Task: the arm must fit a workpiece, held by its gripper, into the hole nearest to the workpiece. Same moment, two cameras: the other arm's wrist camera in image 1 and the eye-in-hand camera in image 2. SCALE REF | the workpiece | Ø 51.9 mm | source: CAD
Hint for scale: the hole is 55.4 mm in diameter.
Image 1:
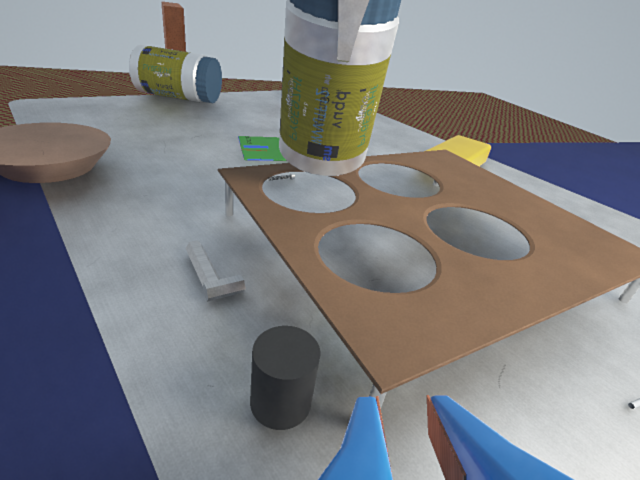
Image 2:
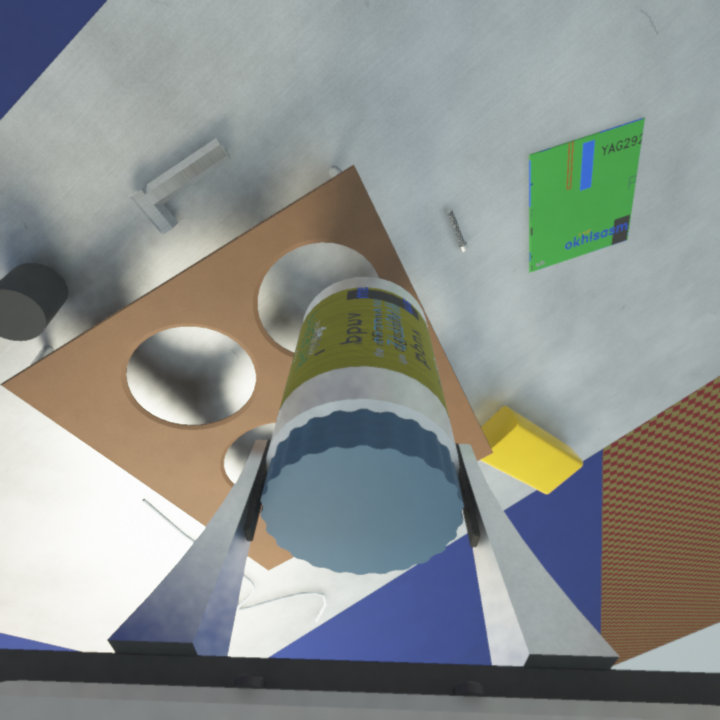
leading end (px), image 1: (322, 151)
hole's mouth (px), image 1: (309, 188)
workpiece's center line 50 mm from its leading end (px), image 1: (334, 67)
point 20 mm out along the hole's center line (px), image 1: (313, 156)
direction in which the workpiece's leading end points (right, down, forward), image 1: [-0.12, 0.68, 0.73]
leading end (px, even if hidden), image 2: (364, 332)
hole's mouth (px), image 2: (322, 305)
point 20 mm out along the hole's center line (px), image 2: (330, 327)
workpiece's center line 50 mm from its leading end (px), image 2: (363, 411)
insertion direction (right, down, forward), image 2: [-0.22, -0.54, 0.81]
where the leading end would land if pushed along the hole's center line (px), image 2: (354, 312)
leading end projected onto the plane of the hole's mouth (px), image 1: (318, 179)
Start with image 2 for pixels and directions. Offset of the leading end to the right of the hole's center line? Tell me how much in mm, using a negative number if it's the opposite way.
+12
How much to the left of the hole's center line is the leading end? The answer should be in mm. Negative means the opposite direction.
-12
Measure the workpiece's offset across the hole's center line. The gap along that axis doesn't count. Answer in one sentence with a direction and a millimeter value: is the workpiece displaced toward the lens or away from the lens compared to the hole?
It is displaced 10 mm away from the lens.
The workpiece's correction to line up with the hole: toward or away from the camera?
Toward
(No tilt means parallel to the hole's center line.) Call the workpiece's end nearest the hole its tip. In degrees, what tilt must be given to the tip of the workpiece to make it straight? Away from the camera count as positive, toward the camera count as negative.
-5°
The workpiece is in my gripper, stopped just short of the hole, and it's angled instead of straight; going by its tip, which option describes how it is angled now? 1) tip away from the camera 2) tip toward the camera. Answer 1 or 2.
1
